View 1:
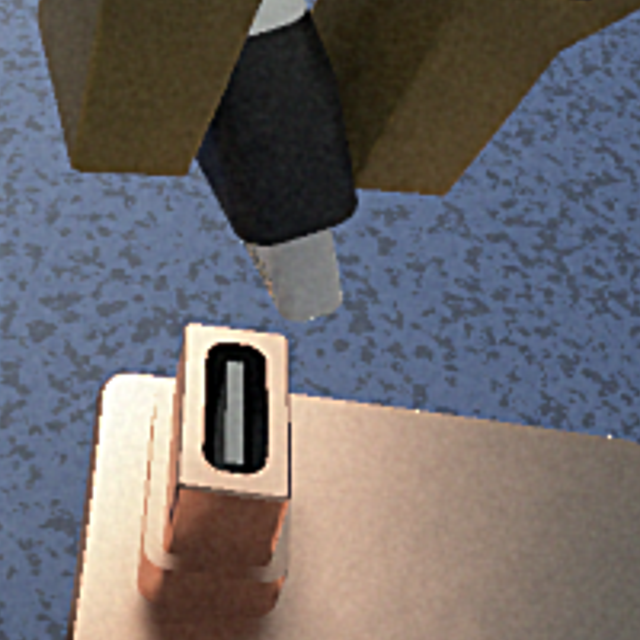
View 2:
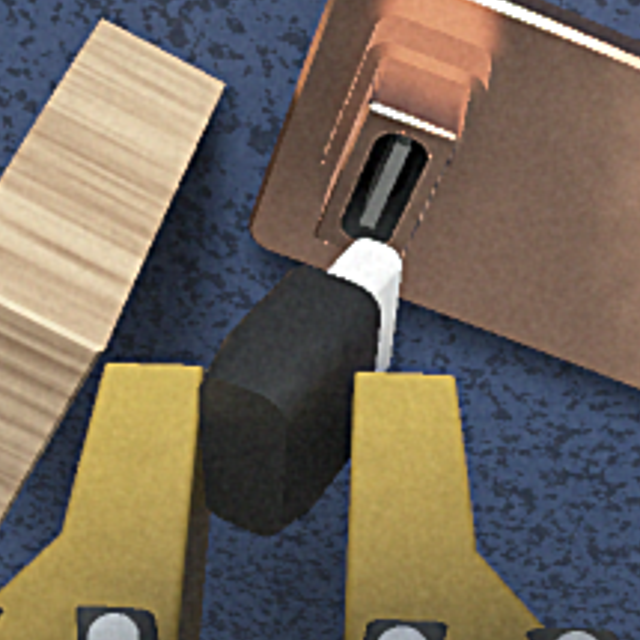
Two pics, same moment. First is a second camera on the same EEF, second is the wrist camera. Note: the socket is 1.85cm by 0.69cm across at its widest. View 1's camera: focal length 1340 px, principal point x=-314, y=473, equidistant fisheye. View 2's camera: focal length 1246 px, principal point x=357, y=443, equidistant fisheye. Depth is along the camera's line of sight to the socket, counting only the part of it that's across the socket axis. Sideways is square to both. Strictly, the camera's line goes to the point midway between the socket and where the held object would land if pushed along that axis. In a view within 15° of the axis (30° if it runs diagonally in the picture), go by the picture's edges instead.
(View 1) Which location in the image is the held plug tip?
x=288, y=263

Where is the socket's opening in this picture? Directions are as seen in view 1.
x=236, y=405

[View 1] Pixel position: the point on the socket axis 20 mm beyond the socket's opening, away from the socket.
x=265, y=260

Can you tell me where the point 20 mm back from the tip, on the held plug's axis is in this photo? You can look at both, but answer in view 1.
x=248, y=79

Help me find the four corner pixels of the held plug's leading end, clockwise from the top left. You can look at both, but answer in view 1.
x=232, y=222, x=289, y=204, x=349, y=309, x=286, y=329

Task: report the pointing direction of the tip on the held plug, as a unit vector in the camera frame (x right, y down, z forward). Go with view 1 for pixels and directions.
[0.42, 0.68, 0.59]

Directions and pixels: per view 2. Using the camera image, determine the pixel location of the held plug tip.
x=371, y=307

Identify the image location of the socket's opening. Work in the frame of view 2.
x=383, y=191

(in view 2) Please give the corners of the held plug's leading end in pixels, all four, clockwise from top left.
x=353, y=233, x=404, y=250, x=389, y=376, x=342, y=358

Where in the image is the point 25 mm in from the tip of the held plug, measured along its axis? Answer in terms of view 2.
x=260, y=436

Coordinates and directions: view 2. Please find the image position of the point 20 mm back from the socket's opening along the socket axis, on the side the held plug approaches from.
x=353, y=301

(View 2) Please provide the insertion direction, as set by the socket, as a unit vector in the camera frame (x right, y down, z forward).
[0.18, -0.76, 0.63]

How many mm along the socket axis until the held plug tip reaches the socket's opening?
19.9 mm

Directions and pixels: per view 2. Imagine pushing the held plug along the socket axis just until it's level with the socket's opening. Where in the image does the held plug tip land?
x=399, y=197

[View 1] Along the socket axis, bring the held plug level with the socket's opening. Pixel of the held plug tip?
x=256, y=407

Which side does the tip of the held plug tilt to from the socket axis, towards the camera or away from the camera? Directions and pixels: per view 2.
away

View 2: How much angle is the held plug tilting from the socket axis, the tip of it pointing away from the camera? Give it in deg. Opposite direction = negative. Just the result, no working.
6

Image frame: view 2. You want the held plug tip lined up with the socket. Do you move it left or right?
left

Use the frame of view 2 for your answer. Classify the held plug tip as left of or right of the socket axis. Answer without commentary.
right

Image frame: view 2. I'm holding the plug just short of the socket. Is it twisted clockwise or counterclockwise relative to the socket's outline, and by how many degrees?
Counterclockwise, 16 degrees.

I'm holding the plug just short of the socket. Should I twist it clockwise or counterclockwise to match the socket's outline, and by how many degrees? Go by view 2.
Clockwise, 16 degrees.

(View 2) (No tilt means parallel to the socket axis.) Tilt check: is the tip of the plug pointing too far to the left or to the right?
right

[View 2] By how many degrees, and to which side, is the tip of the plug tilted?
17° to the right

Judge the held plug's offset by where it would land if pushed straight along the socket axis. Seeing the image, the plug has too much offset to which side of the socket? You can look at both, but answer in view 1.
The right

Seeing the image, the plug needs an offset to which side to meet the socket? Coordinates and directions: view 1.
The left
